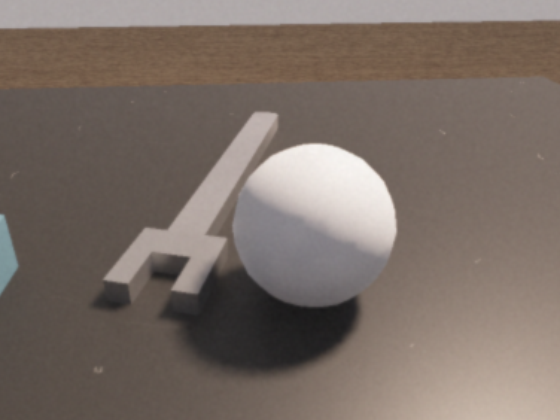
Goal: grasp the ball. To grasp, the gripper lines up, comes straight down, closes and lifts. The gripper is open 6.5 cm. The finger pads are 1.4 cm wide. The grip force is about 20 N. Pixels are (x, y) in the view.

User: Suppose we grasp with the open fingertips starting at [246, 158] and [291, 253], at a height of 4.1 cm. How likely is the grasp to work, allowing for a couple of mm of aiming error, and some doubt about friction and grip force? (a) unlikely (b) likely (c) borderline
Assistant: c
